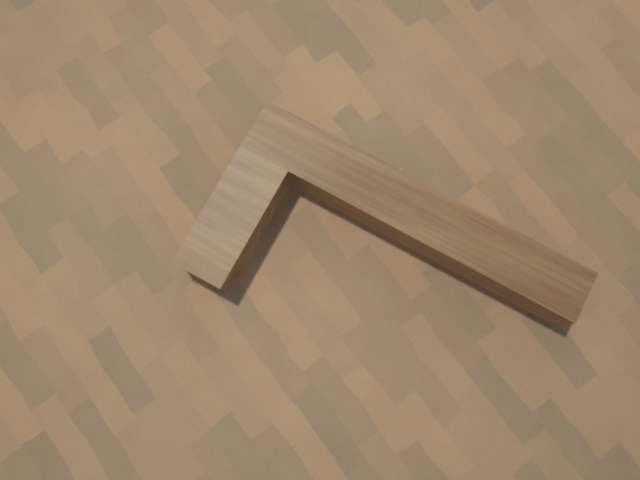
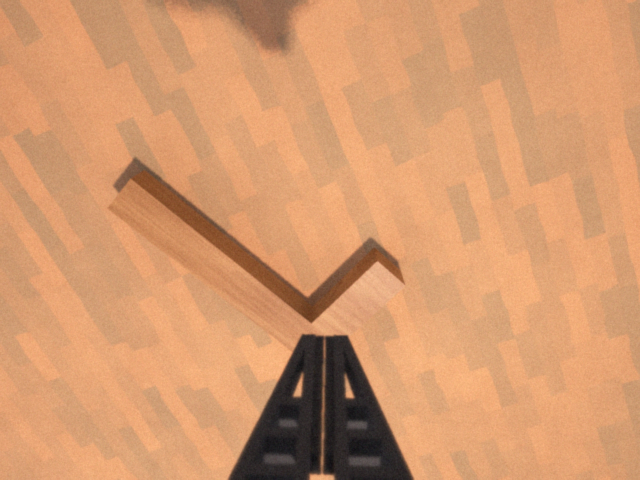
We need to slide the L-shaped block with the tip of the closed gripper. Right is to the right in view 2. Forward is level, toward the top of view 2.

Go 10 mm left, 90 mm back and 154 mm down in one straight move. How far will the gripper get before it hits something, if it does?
About 164 mm
